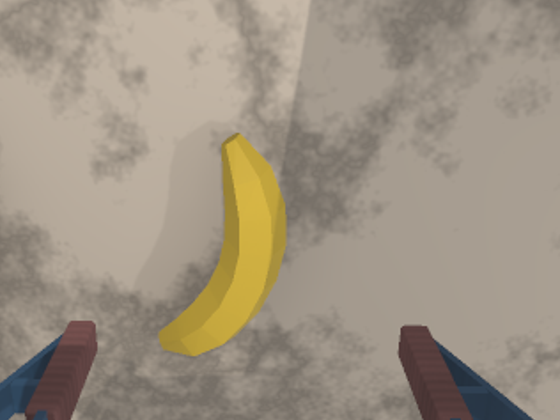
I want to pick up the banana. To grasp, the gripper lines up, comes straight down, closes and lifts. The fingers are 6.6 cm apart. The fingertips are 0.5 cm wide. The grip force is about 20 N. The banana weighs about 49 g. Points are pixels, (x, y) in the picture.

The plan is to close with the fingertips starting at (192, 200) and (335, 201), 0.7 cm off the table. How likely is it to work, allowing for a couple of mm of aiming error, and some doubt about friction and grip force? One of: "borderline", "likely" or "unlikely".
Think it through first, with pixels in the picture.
Way in: clear.
The fingers overlap it by 1.7 cm from their tips.
Width at the pads: 2.7 cm
Once gripped, the pads press on it head-on.
Weight: about 49 g
Center of mass: (235, 266), 3.2 cm horizontally from the middle of where it's gripped
The pads can hold that.
Answer: likely
